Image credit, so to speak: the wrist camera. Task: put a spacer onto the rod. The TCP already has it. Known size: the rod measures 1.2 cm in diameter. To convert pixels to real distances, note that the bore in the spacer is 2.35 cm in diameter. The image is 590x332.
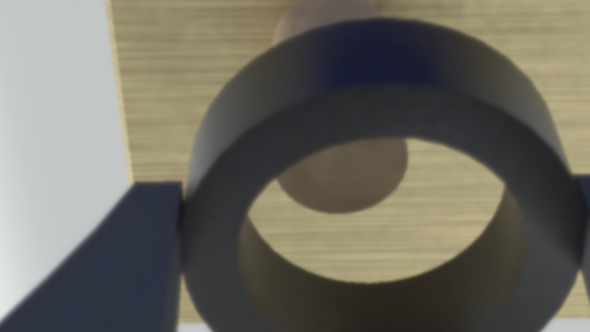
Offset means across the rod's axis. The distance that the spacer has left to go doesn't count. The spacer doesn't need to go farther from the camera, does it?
No, it doesn't.
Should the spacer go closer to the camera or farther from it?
Closer
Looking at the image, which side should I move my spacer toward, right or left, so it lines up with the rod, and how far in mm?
Left, 2.7 mm
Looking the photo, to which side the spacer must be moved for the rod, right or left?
Left
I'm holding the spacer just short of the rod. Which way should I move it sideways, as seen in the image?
Left.
